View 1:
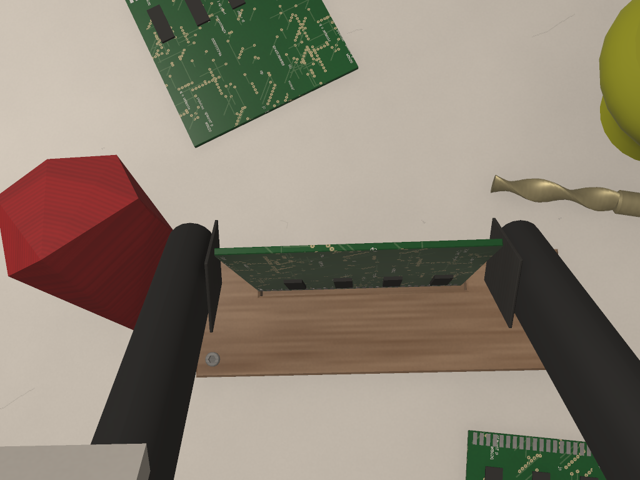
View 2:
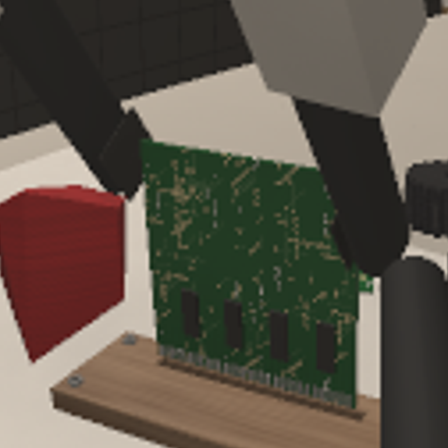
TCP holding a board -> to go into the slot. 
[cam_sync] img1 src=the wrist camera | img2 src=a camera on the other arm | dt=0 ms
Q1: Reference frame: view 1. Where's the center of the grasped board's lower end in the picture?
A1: (358, 286)

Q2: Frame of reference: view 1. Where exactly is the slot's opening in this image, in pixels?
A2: (362, 286)

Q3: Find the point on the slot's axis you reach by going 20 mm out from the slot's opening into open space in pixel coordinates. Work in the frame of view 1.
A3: (361, 277)

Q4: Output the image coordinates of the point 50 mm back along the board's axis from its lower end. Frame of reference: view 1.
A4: (357, 258)

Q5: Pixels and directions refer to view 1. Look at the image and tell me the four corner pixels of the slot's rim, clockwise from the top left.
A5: (259, 284), (466, 277), (467, 289), (259, 295)

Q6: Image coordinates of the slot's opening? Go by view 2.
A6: (256, 387)

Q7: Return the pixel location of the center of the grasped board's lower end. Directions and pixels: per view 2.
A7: (252, 380)

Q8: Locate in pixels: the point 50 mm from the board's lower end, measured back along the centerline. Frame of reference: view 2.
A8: (245, 212)

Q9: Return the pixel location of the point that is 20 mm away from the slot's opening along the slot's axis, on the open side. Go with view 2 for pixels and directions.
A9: (253, 324)

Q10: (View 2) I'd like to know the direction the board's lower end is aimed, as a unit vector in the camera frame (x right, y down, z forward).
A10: [-0.04, 0.90, 0.44]

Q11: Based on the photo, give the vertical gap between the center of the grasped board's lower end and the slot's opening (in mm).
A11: 2.1 mm

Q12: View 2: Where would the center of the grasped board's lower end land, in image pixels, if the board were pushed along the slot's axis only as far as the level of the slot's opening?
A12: (253, 386)

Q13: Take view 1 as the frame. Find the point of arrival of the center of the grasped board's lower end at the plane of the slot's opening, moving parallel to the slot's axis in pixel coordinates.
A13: (359, 286)
